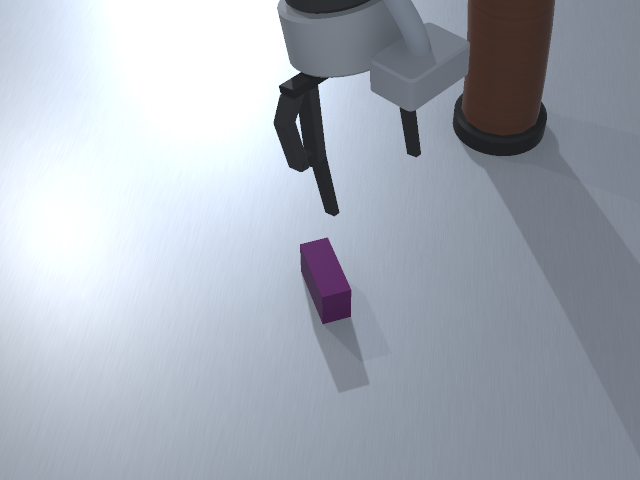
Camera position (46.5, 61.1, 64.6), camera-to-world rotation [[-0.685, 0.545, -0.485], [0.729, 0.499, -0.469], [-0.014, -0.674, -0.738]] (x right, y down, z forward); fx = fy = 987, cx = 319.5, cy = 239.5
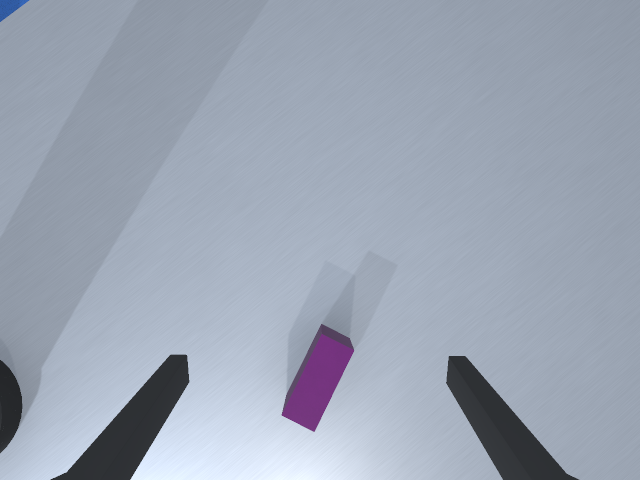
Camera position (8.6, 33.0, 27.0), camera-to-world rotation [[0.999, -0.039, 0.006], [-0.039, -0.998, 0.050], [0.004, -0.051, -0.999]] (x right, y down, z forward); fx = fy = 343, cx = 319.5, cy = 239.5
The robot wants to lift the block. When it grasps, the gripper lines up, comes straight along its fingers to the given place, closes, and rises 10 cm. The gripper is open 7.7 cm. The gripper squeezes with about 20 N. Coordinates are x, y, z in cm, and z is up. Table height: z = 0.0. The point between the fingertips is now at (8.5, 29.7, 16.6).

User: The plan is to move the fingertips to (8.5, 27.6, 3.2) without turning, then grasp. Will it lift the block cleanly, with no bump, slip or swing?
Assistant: No.
